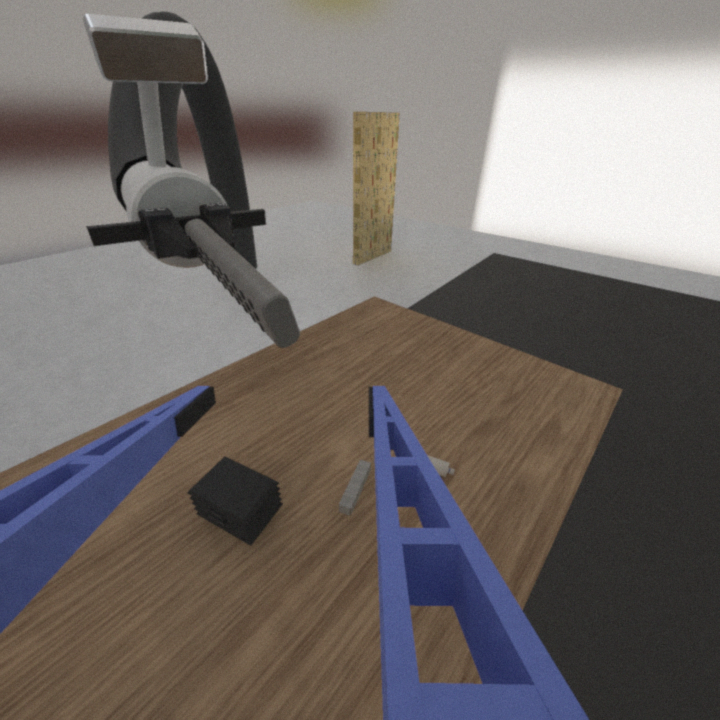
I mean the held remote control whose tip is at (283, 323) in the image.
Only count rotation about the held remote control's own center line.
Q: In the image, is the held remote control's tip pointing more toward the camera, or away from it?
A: Toward
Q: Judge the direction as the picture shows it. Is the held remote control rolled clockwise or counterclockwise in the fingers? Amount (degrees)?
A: Counterclockwise, 16°
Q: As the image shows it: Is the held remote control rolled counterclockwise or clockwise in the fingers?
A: Counterclockwise
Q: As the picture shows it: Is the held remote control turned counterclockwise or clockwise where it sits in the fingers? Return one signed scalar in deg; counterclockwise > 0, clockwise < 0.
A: +16
